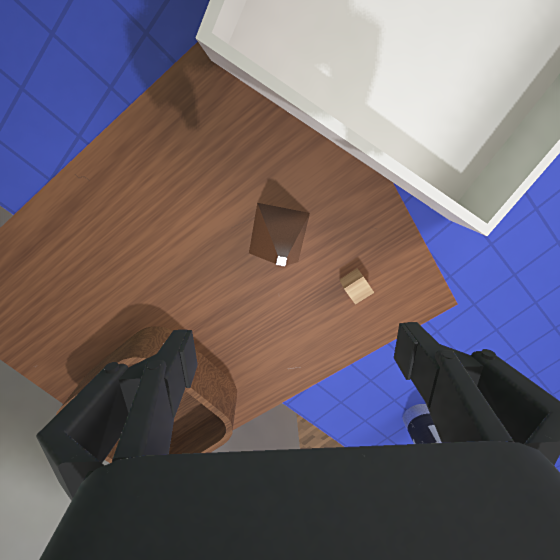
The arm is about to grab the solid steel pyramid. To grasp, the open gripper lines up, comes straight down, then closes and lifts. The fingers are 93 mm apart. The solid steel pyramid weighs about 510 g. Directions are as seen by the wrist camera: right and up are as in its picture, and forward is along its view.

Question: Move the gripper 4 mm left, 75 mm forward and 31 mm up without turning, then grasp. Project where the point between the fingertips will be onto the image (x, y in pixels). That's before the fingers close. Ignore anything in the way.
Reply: (285, 277)

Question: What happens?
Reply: The fingers miss it, and close on air.
